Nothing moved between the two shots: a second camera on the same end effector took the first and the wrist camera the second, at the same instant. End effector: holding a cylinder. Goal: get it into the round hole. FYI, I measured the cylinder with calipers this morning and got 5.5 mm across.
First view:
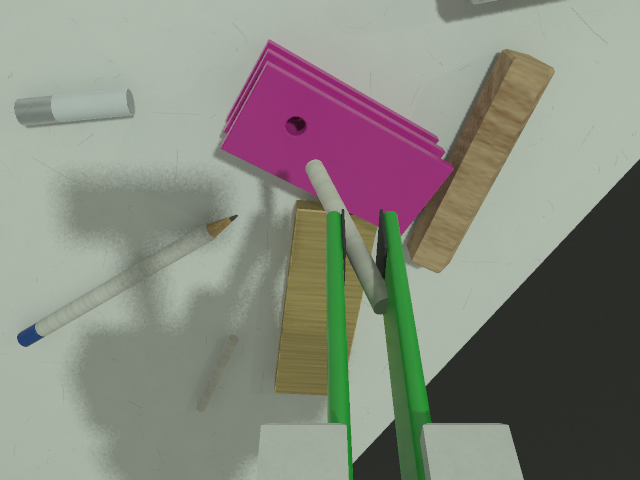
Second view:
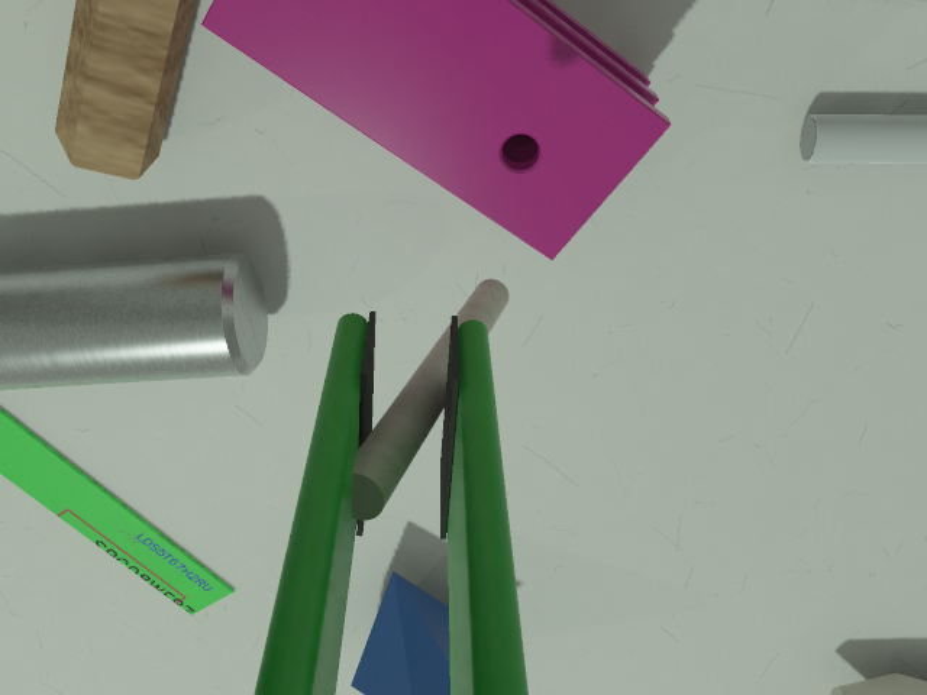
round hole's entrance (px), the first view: (295, 126)
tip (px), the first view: (314, 167)
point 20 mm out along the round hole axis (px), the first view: (296, 150)
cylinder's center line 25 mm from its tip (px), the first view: (340, 219)
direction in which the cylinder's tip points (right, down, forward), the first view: [-0.29, -0.64, 0.71]
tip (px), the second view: (492, 295)
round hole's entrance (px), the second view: (520, 153)
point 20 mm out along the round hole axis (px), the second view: (523, 194)
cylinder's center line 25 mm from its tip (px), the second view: (448, 361)
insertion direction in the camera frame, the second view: [0.03, -0.55, 0.83]
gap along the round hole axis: 45.1 mm
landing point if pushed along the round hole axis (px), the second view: (493, 181)
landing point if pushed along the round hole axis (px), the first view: (308, 110)
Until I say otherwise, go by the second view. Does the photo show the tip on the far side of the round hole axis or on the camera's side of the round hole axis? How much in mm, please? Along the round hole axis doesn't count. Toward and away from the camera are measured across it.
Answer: 5.8 mm to the far side
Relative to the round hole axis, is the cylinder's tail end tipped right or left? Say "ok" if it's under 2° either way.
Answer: left
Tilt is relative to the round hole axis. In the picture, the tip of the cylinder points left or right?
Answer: right
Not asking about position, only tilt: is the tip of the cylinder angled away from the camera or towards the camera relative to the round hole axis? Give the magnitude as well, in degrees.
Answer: 10° away
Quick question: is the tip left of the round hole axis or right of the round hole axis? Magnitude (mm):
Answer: 5.5 mm left
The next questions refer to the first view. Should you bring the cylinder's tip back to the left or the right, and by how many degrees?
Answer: The right, 13°
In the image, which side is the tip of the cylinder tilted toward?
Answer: Left
